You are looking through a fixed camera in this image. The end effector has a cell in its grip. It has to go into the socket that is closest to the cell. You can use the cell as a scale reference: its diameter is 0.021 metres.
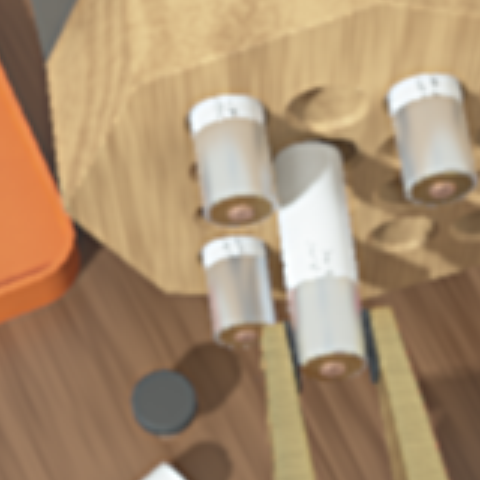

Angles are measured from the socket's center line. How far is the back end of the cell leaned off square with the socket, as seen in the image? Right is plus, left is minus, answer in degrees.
-2°

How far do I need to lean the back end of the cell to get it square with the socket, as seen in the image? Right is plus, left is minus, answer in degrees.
2°

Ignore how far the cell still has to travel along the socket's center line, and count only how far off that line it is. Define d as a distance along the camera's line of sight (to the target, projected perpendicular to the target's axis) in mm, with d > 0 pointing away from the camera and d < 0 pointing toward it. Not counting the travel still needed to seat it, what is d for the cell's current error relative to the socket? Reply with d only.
-6

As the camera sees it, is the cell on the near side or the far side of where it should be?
the near side

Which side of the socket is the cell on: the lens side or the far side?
the lens side

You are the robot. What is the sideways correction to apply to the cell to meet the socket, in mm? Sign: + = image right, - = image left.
+5 mm

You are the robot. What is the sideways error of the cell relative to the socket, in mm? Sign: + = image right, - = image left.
-5 mm

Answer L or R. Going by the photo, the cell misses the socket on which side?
L

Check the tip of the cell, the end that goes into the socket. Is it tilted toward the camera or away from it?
Away from it

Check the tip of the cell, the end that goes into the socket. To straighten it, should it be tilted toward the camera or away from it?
Toward the camera
